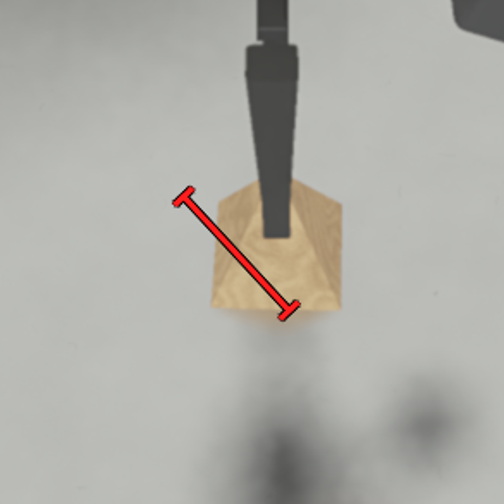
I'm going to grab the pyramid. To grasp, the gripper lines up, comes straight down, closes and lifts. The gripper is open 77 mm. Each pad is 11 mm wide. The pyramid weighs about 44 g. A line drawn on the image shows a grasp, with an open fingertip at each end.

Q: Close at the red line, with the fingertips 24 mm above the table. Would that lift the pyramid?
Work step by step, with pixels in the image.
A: Open fingertips: (183, 196) and (289, 310)
Way in: clear.
The fingers overlap it by 13 mm from their tips.
They meet a corner or a slope.
That's too steep for friction to hold.
Answer: No.
